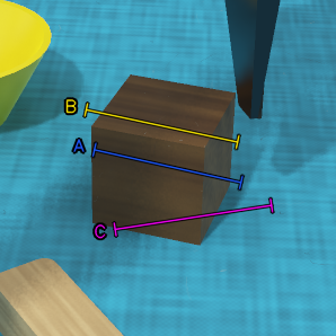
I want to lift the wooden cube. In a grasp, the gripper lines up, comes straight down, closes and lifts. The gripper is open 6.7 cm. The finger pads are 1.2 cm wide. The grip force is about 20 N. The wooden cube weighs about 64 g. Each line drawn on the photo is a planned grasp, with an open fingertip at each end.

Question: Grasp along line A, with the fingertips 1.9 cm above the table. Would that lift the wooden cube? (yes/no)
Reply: yes
